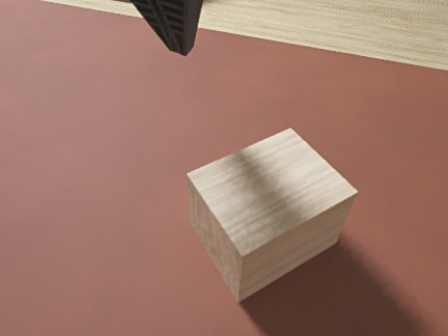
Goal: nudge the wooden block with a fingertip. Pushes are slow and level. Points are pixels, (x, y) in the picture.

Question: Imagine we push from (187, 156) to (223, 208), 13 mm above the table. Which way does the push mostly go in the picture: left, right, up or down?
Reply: down

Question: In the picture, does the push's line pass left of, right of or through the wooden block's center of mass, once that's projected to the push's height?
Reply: Left of it

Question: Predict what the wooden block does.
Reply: It slides, and turns counterclockwise by about 35° (seen from above).
